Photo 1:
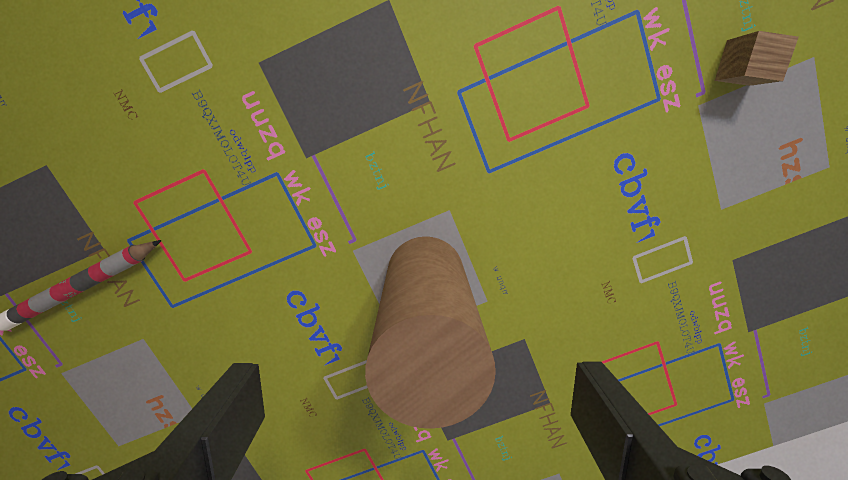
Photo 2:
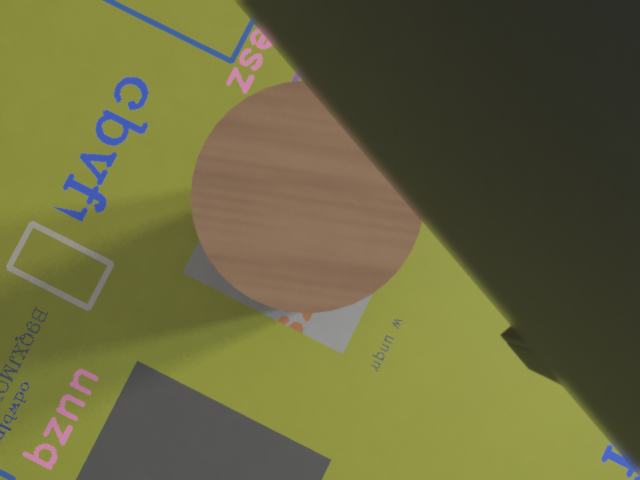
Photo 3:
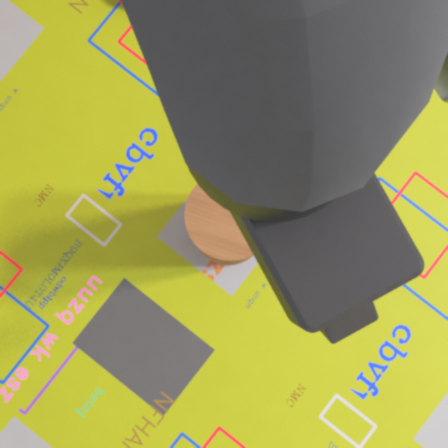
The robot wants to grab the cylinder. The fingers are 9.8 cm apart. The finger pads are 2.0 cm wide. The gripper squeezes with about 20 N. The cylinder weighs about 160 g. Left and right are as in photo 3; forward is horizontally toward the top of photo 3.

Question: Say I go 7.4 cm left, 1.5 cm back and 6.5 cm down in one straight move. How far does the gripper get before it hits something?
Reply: All the way
